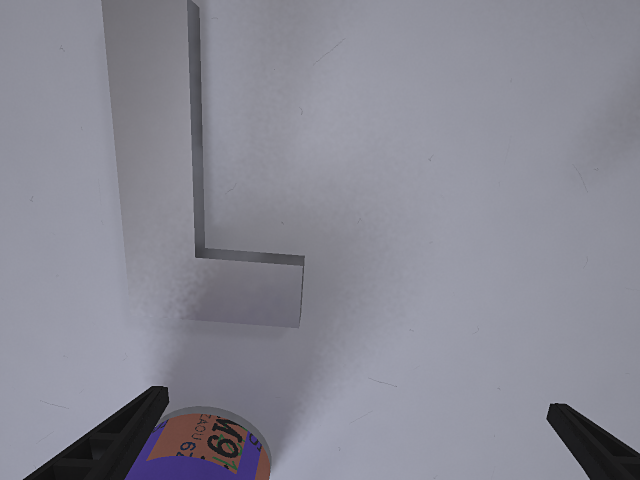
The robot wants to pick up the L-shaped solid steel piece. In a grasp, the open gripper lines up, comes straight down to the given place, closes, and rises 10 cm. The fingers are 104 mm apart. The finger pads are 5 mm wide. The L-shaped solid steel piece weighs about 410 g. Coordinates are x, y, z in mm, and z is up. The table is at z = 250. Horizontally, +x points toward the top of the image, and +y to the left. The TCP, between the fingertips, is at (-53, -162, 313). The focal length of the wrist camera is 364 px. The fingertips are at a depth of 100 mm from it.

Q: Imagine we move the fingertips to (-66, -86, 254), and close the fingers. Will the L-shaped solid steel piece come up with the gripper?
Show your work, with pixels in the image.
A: Open fingertips: (60, 322) and (292, 332)
Their height above the table: 4 mm
Way in: clear.
Between the pads: nothing. They close 5 mm to the side of it.
Answer: No.

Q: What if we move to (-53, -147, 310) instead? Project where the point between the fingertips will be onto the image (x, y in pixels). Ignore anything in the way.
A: (302, 394)

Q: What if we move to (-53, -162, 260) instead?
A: (347, 310)

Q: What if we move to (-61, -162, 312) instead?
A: (355, 425)

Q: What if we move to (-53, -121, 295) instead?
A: (225, 362)

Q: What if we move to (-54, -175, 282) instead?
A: (388, 342)

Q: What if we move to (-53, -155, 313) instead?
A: (330, 401)
